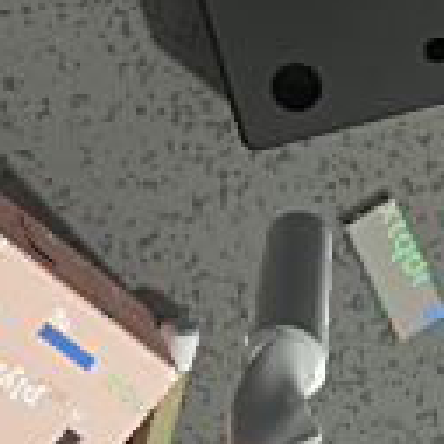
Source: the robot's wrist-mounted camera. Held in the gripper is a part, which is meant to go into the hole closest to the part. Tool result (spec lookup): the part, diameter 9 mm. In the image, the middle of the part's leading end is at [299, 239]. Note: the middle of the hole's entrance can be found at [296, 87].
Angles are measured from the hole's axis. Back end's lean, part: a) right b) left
b
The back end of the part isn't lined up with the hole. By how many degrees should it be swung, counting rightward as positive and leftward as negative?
+4°
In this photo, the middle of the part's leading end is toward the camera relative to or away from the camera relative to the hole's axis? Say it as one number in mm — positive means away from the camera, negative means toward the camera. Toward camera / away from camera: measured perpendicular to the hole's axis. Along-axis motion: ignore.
-1.6
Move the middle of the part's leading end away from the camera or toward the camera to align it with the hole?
Away
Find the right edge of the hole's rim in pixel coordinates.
[322, 87]
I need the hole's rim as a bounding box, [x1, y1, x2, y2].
[271, 63, 321, 112]
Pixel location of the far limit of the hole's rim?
[296, 112]
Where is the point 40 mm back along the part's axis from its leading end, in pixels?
[276, 412]
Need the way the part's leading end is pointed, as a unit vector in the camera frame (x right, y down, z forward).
[0.11, -0.21, 0.97]
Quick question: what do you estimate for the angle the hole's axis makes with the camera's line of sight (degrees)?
16°
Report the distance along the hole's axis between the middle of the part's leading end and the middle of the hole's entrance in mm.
Can't tell exactly at this size: roughly 74 to 97 mm. A closer look would settle it.
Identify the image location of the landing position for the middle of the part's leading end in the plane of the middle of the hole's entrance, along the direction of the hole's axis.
[295, 80]
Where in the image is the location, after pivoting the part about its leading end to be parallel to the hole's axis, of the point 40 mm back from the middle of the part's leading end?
[302, 411]
